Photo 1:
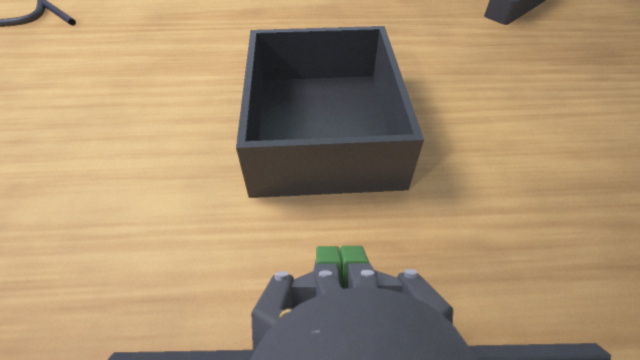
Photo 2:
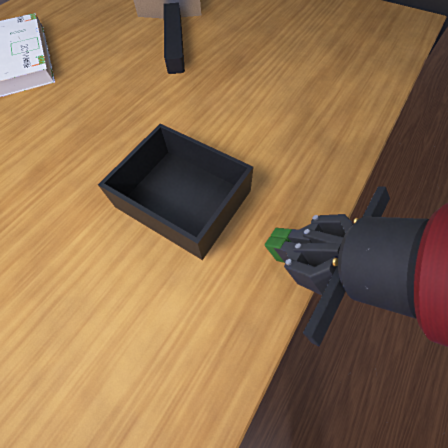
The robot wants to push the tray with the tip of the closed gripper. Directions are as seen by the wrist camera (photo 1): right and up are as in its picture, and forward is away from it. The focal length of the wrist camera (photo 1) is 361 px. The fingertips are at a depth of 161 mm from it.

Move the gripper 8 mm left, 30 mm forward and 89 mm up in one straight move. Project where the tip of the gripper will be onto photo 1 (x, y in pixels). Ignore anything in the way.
(321, 88)

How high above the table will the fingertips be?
42 mm

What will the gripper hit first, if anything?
The tray
